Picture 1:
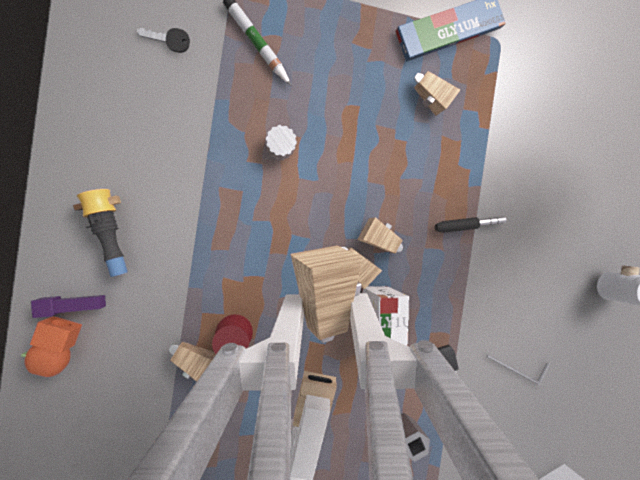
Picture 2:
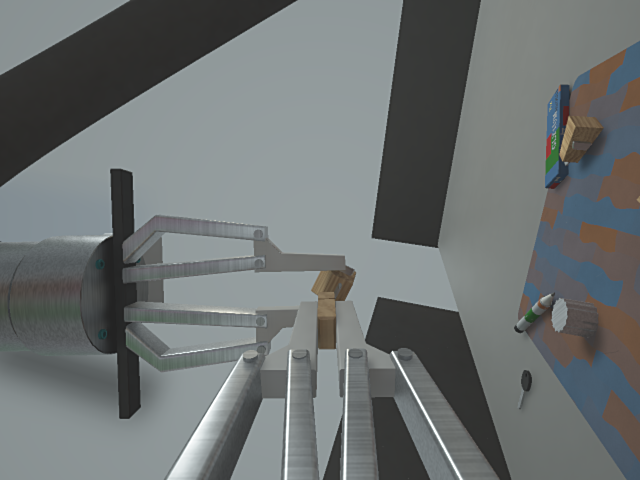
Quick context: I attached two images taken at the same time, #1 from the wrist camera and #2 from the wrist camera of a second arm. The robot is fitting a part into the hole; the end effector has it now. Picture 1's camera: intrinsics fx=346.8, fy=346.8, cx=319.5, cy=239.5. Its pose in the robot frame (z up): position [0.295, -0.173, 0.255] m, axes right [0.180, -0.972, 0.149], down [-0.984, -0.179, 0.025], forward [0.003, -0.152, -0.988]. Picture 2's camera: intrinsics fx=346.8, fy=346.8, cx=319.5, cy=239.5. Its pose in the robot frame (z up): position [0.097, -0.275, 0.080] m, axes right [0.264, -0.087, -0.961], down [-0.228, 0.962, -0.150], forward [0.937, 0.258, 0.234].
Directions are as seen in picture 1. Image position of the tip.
(327, 340)

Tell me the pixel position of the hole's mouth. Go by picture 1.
(320, 379)

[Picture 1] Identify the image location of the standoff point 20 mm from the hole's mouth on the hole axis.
(330, 338)

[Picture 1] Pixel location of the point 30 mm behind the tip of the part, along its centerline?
(326, 276)

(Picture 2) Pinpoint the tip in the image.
(337, 292)

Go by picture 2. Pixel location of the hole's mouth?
(326, 306)

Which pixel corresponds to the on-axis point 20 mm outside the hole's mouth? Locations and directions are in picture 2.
(326, 289)

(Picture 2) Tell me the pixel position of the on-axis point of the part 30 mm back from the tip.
(334, 283)

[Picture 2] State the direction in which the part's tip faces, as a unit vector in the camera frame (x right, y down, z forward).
[0.01, 0.02, -1.00]

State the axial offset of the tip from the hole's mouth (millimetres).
15.4 mm

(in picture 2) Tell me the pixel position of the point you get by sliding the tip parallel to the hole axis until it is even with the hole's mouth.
(338, 306)

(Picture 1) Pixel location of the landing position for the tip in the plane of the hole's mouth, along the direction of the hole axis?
(319, 371)

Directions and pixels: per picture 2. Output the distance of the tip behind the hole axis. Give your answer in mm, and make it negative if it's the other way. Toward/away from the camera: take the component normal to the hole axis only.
0.4

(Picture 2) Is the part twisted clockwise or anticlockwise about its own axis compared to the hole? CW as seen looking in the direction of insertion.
Anticlockwise

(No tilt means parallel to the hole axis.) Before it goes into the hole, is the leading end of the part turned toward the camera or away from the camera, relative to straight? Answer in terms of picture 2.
toward

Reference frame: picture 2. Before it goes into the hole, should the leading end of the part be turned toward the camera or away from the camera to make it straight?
away

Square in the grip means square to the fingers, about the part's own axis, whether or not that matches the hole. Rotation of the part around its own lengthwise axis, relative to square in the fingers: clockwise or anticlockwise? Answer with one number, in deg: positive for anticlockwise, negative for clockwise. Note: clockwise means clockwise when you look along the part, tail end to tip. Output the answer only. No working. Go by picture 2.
28

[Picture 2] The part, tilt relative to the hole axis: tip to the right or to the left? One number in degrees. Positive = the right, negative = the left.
2

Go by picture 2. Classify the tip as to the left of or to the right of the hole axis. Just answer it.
Right

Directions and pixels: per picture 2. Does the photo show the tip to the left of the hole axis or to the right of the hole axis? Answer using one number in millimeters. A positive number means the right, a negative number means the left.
5.5

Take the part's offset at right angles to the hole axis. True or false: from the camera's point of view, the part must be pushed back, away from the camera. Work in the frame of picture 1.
False

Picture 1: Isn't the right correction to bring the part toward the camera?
Yes
